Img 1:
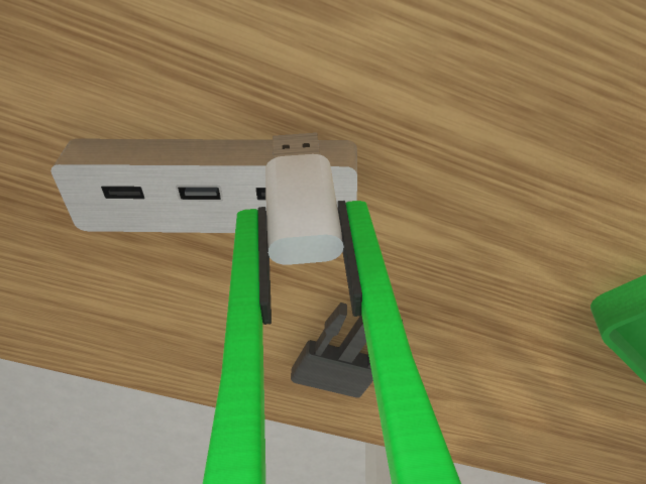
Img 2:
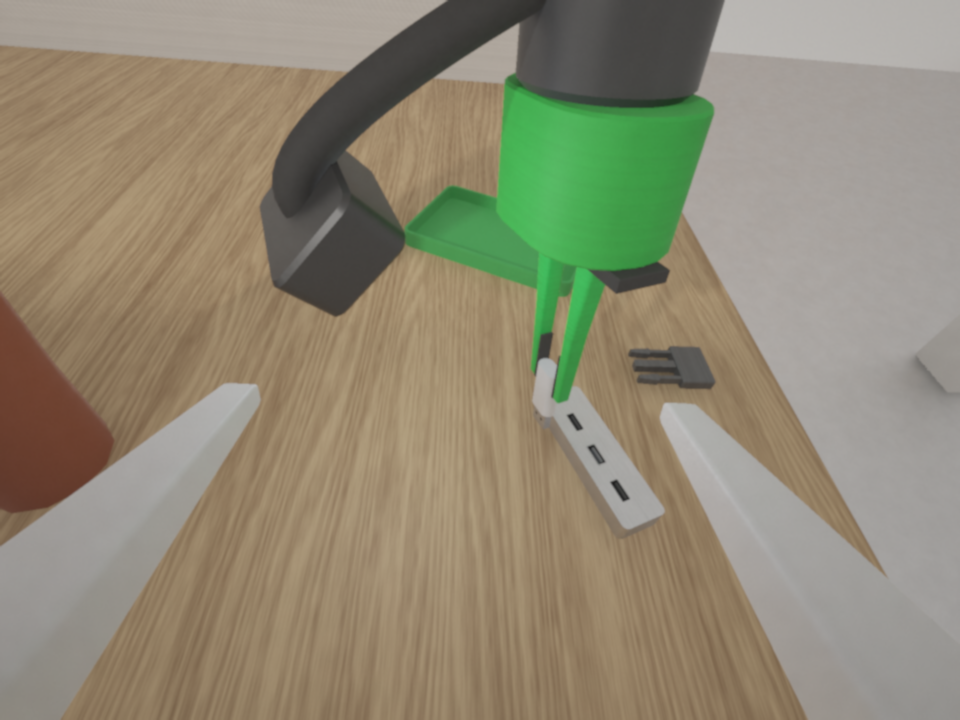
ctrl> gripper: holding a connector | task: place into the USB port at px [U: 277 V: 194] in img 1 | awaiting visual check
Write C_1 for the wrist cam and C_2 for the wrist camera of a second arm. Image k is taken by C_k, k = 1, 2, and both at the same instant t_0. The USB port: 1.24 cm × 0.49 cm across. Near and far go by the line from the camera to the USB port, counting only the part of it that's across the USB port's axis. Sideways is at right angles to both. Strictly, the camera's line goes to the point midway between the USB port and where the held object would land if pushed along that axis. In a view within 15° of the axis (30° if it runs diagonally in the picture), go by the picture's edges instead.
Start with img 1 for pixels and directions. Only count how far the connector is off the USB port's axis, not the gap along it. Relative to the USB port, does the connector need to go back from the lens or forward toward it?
Back from the lens, 20.6 mm.

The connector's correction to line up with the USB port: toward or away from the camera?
Away

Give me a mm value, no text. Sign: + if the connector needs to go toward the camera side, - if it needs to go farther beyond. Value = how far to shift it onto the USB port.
-20.6

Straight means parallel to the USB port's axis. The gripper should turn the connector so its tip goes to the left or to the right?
So the tip goes to the right.

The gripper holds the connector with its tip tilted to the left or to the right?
The tip is tilted to the left.

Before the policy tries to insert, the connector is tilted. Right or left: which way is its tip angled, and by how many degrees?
Left, 7.9 degrees

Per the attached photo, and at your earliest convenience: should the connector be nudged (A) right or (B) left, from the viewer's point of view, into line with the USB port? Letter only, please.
B
